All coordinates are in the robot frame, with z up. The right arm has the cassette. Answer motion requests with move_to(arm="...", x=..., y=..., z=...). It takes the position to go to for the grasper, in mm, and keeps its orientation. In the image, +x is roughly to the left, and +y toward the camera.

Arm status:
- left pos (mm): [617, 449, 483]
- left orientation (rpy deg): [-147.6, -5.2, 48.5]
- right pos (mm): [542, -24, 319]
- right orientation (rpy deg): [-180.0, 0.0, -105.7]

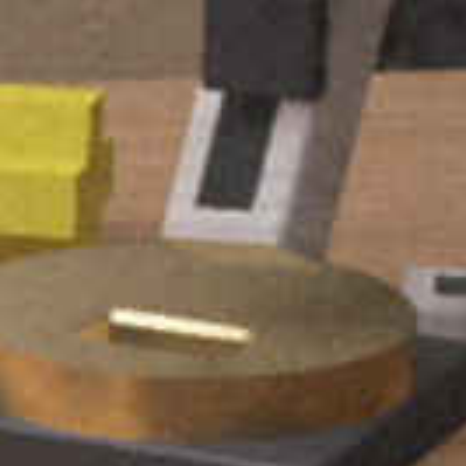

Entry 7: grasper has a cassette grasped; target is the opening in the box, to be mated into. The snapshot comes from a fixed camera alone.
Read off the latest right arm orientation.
[-180.0, 0.0, -105.7]

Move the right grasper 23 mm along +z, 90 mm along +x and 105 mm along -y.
move_to(arm="right", x=632, y=-129, z=342)
